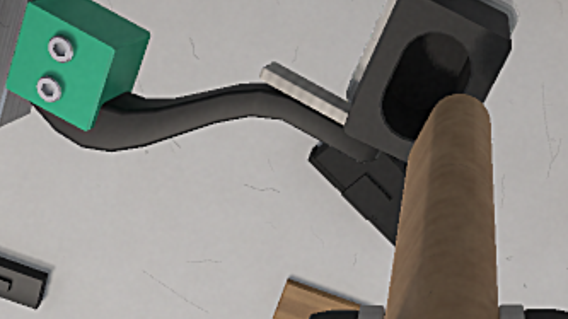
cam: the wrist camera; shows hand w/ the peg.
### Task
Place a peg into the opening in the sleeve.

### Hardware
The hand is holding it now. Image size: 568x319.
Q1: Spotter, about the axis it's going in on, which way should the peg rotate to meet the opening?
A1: Counterclockwise

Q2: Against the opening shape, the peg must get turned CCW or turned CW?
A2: CCW

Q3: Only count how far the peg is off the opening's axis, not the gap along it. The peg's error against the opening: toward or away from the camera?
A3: Away

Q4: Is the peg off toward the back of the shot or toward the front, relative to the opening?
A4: Toward the back

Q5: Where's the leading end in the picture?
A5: [449, 143]

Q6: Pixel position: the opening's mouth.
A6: [426, 88]

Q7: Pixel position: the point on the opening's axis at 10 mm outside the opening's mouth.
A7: [423, 108]

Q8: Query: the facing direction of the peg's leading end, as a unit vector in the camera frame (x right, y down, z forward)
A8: [0.01, -0.51, 0.86]

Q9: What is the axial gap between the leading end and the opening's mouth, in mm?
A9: 15

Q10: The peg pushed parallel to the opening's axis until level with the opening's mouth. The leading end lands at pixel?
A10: [450, 110]

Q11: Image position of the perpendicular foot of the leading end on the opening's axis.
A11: [422, 119]
